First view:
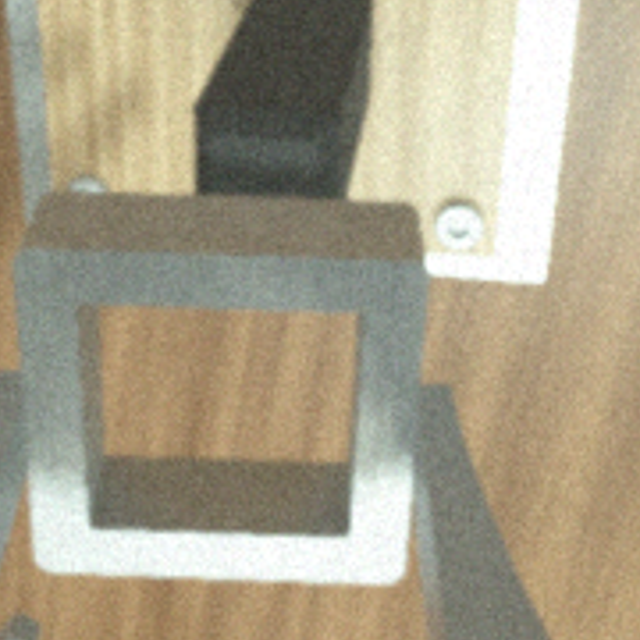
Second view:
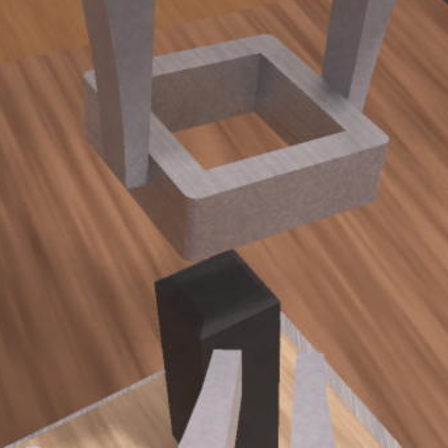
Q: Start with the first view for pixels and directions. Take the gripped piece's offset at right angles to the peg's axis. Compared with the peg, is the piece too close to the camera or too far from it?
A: Too far
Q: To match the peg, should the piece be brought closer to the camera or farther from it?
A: Closer
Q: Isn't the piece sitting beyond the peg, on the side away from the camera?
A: Yes
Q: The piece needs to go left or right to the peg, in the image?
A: Left
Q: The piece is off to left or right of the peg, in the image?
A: Right
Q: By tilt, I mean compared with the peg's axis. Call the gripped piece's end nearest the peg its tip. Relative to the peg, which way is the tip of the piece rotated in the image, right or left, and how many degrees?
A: Left, 7 degrees
